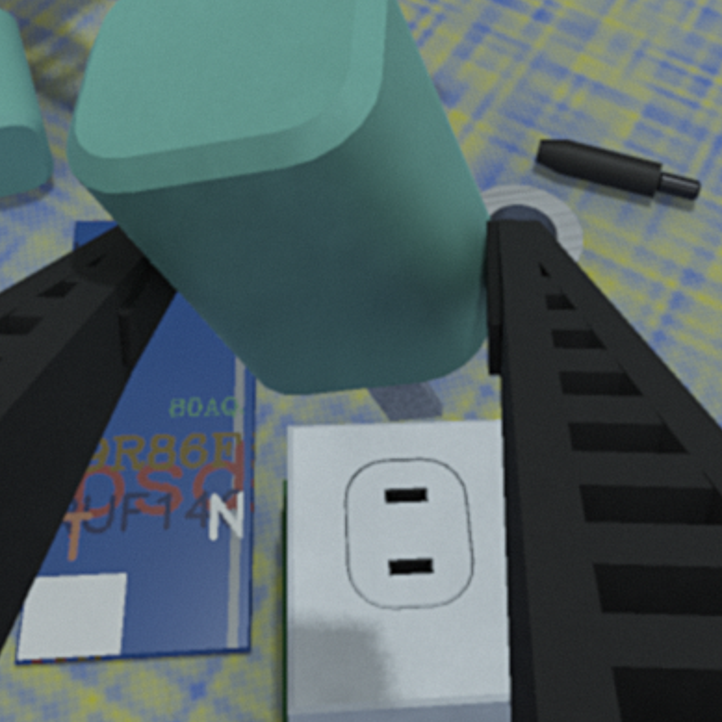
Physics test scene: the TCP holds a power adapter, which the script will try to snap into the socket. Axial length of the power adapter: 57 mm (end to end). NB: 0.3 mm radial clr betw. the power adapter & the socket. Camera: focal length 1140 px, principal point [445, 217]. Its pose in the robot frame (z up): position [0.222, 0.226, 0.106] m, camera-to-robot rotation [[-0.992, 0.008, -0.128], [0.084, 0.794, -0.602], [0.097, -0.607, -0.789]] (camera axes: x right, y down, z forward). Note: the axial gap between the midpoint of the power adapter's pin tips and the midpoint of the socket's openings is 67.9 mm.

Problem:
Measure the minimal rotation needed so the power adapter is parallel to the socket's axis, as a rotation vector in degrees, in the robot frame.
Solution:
[0, -21, 0]

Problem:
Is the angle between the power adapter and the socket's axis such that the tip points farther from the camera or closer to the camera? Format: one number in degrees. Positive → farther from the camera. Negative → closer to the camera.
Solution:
+5

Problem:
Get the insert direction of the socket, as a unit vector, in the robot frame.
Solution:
[0.00, 0.00, -1.00]

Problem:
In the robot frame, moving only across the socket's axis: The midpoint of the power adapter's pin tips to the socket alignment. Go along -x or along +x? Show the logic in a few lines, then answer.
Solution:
Move right ≈ 2.4 mm, along [-0.98, 0.22, 0.00]
Move farther from the camera ≈ 7.6 mm, along [-0.22, -0.98, 0.00]
x: 2.4 × -0.98 + 7.6 × -0.22 = -4.0 mm
Answer: -x

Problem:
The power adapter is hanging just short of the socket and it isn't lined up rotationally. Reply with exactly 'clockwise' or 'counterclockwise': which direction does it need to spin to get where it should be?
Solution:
counterclockwise

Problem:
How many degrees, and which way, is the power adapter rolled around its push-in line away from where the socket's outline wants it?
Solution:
6° clockwise.

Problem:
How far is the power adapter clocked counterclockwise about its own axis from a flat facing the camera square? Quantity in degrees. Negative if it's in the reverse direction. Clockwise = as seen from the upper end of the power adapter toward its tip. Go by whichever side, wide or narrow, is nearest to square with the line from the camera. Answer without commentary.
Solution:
-30

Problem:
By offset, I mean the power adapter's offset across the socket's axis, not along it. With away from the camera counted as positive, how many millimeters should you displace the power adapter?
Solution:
7.6 mm
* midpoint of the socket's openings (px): [408, 530]
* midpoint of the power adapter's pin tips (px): [419, 366]
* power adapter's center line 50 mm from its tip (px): [251, 101]
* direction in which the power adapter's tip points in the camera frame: [0.27, 0.56, 0.78]
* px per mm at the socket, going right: 5.8
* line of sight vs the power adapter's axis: 32°
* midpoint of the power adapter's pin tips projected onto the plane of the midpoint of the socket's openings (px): [387, 570]
